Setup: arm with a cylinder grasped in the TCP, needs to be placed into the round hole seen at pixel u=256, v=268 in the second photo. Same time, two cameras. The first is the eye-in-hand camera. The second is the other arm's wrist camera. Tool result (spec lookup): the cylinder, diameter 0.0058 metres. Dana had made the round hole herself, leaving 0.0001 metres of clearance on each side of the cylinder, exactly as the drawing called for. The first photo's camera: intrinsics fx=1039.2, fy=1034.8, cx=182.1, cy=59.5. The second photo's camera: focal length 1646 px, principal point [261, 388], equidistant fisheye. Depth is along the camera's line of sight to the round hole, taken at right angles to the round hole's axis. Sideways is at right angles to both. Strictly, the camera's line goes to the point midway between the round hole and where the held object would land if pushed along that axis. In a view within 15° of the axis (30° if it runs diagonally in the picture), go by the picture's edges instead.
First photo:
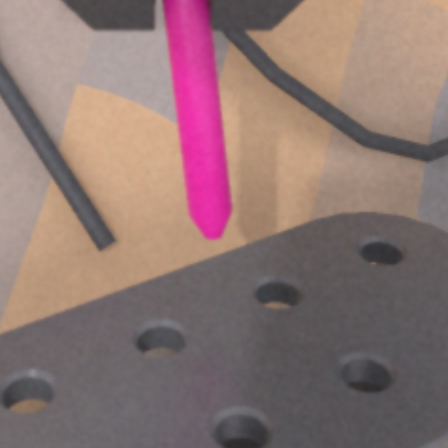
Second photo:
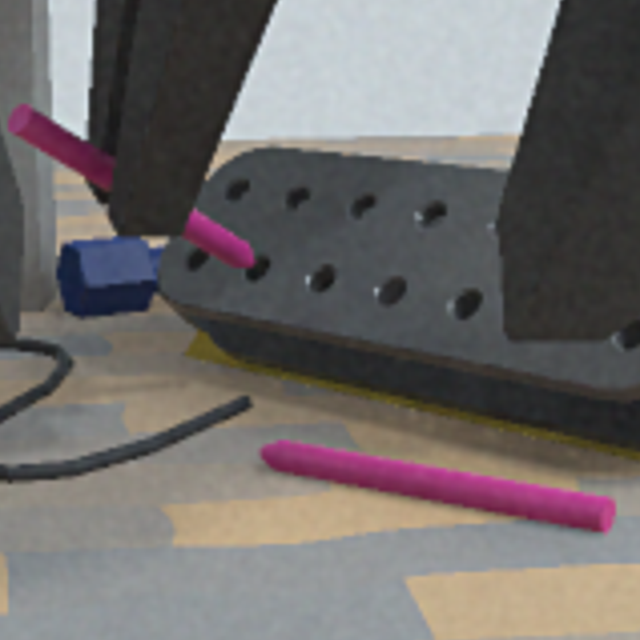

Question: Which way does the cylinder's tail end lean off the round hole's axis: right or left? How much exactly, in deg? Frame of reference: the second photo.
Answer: 10 deg left
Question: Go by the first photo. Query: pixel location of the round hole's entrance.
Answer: [278, 291]
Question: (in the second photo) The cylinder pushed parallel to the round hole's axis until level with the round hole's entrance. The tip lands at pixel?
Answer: [275, 288]
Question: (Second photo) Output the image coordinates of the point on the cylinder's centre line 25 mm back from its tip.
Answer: [170, 212]
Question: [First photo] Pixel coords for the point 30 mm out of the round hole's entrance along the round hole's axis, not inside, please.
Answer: [287, 95]
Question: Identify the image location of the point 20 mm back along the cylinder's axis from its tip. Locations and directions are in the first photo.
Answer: [196, 91]
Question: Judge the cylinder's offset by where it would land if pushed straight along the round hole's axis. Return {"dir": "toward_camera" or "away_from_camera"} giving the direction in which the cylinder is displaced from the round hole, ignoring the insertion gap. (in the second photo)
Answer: {"dir": "toward_camera"}
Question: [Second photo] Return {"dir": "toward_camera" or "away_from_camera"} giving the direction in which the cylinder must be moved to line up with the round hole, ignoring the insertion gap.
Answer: {"dir": "away_from_camera"}
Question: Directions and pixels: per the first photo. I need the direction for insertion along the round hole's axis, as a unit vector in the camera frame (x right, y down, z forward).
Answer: [0.00, 0.91, 0.42]
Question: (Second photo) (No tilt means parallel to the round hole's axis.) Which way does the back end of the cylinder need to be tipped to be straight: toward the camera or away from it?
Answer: The back end needs to be tipped away from the camera.
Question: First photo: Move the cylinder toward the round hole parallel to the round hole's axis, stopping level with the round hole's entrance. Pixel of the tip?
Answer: [212, 295]
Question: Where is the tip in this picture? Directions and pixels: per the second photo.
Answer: [250, 262]
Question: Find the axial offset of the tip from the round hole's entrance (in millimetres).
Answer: 10
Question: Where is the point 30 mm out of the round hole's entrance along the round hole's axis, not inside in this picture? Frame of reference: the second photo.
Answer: [175, 184]
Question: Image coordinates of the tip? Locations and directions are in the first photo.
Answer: [213, 235]
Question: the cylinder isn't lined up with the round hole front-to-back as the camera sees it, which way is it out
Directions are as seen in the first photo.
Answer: forward, toward the camera
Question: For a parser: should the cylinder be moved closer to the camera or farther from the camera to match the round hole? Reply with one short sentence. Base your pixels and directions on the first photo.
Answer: It should be moved farther from the camera.
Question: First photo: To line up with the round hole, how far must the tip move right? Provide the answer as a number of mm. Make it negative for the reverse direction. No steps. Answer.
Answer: +9
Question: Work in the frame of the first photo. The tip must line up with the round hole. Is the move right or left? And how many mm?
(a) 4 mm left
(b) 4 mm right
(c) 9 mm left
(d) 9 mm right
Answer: d
